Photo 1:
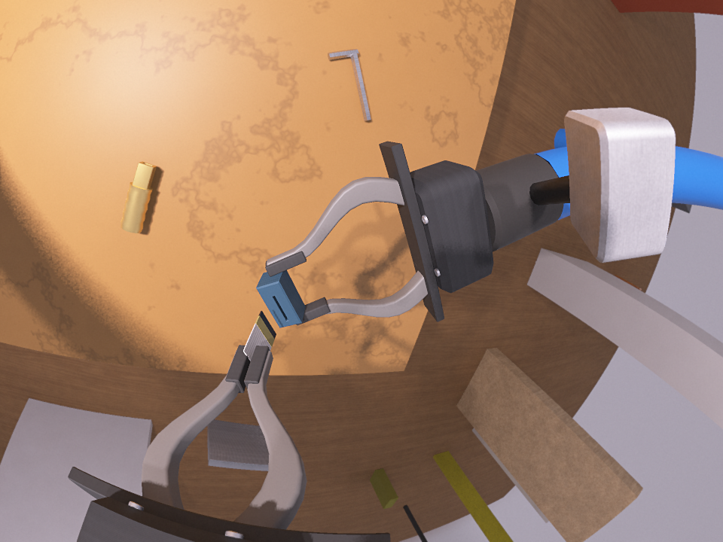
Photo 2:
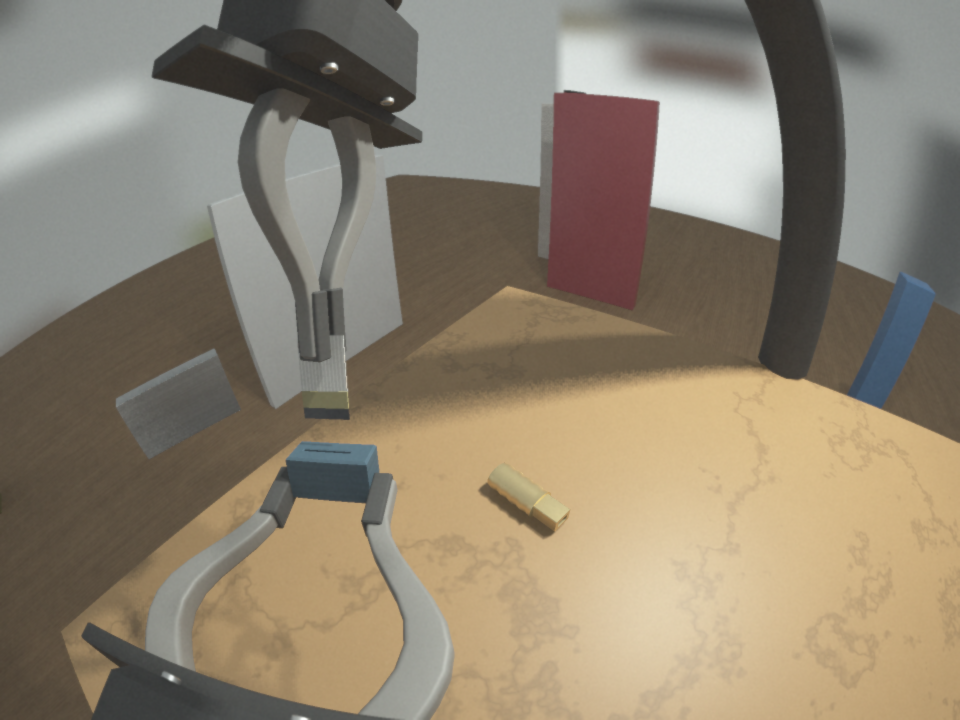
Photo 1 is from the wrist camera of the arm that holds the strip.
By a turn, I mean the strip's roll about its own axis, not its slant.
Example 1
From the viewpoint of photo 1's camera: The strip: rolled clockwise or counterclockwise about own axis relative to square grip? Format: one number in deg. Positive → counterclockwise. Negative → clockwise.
16
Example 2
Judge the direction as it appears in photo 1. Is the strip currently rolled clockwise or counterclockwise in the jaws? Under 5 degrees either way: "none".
counterclockwise
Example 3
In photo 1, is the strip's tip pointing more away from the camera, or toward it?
away
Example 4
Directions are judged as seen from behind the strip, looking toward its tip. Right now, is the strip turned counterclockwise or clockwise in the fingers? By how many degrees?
16 degrees counterclockwise
